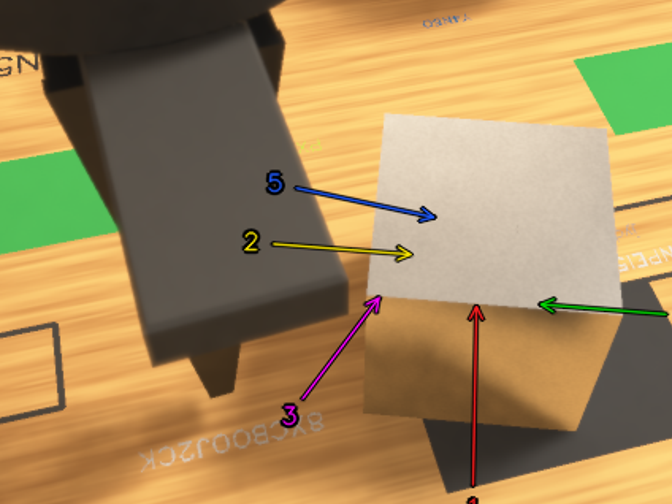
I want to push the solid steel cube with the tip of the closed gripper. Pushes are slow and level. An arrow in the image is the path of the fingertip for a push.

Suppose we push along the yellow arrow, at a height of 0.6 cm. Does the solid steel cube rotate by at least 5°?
Yes

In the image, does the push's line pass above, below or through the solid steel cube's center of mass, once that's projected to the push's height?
Above it

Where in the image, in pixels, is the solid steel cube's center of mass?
(481, 274)

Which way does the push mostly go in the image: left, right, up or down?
right

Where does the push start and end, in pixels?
From (273, 243) to (410, 254)
